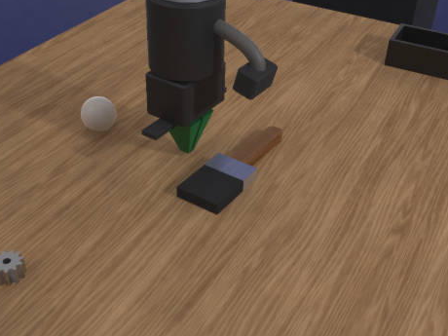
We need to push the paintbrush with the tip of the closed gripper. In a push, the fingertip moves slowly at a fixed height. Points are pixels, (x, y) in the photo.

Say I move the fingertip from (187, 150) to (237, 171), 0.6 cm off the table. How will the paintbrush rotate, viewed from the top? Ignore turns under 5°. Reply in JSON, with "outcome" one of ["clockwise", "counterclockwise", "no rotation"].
{"outcome": "no rotation"}
